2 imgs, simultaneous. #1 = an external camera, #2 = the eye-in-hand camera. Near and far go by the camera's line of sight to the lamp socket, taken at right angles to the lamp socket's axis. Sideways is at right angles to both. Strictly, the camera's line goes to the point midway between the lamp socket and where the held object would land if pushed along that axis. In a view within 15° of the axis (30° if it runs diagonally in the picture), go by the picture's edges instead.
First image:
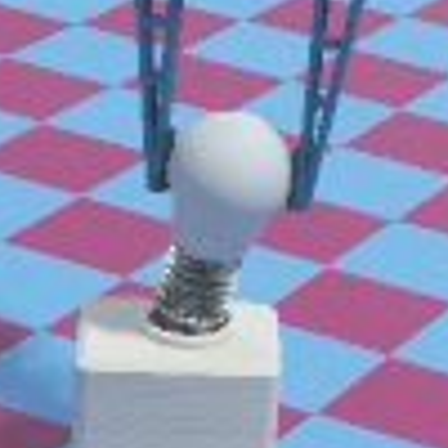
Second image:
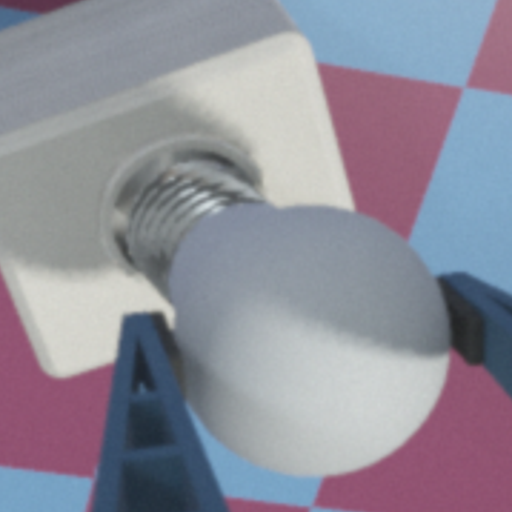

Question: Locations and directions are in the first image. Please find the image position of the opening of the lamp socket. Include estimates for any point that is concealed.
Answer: (188, 317)

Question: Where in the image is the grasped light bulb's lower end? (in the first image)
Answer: (189, 310)

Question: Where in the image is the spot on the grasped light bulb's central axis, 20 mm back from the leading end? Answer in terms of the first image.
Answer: (212, 232)

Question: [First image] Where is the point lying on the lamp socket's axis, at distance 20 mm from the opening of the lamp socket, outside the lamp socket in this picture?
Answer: (193, 237)

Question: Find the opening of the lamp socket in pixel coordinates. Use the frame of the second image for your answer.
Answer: (186, 218)

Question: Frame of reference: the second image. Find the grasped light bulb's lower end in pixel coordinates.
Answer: (188, 222)

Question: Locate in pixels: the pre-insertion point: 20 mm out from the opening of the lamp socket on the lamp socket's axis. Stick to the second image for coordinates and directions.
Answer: (214, 295)

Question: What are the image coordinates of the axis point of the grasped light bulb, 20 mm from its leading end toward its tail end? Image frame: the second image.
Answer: (251, 284)

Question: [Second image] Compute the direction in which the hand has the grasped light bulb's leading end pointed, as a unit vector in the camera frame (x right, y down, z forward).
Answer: [-0.23, -0.40, 0.89]

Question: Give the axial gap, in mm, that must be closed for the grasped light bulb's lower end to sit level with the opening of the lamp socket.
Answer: 1.7 mm

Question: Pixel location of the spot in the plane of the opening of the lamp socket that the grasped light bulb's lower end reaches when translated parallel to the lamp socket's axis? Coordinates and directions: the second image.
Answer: (186, 216)

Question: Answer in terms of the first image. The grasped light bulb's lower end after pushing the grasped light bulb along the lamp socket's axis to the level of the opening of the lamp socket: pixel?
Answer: (189, 317)

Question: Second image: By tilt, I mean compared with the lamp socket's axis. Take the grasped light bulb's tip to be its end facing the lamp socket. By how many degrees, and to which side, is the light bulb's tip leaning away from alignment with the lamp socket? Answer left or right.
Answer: 12 degrees, left

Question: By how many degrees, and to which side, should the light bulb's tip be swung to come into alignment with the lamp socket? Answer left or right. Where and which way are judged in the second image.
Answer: 12 degrees, right

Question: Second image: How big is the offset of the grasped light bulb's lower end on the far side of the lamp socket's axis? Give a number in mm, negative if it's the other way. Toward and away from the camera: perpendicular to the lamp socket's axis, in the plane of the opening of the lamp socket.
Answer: -0.2
